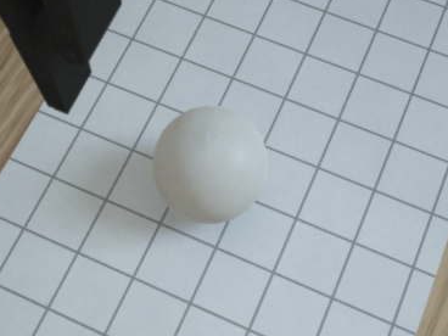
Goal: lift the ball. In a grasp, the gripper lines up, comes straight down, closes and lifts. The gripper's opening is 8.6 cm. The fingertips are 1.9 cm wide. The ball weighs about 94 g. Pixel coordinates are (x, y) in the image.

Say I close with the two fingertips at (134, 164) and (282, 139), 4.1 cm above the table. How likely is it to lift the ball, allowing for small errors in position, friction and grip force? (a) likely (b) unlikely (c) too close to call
a
